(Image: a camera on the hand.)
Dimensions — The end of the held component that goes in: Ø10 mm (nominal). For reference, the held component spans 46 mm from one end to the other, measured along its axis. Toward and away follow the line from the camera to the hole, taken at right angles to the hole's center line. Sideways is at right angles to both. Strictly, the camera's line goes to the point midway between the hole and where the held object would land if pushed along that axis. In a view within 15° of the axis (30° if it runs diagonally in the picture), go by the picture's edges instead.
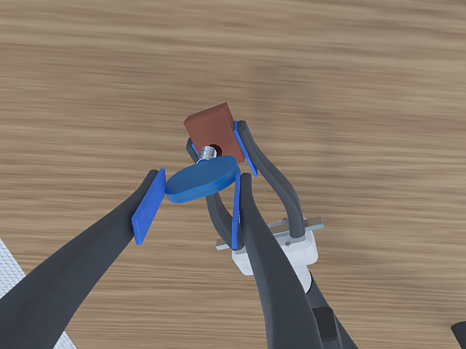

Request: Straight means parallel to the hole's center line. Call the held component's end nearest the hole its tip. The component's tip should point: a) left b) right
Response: b
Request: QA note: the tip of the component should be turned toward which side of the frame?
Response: Right
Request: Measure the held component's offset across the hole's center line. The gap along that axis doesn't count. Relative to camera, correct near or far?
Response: Far
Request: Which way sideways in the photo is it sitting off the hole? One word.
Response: left
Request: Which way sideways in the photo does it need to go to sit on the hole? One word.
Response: right
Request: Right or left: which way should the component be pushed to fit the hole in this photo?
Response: It should be pushed to the right.
